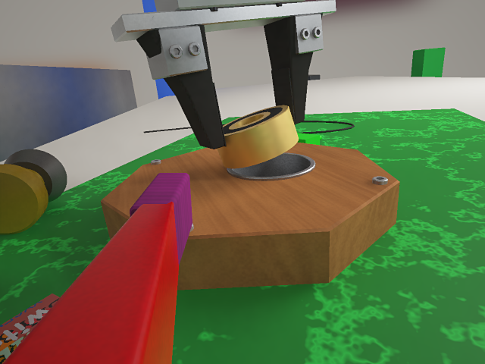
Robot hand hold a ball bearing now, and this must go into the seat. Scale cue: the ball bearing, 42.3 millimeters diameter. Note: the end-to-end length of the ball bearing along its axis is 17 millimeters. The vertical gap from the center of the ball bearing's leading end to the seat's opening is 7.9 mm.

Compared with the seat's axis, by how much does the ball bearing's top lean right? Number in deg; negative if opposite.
-16

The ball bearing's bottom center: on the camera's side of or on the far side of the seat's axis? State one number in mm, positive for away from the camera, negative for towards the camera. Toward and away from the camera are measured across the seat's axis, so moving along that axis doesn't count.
-0.6

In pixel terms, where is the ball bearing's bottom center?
x=260, y=150

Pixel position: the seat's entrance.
x=270, y=163

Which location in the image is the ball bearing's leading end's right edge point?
x=298, y=137

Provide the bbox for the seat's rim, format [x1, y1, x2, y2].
[231, 153, 310, 176]

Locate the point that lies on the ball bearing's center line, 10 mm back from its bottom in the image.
x=253, y=133

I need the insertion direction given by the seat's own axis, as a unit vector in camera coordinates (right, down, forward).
[0.08, 0.94, 0.33]

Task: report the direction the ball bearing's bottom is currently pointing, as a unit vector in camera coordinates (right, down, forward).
[0.35, 0.88, 0.34]

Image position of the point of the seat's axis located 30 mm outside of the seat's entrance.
x=267, y=107

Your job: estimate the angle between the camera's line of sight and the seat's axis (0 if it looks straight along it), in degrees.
73

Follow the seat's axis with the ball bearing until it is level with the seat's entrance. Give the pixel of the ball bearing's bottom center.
x=261, y=164

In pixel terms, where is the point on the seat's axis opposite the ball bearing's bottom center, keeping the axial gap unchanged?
x=269, y=149

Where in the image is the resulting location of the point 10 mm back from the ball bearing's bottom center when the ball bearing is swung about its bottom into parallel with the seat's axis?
x=259, y=131
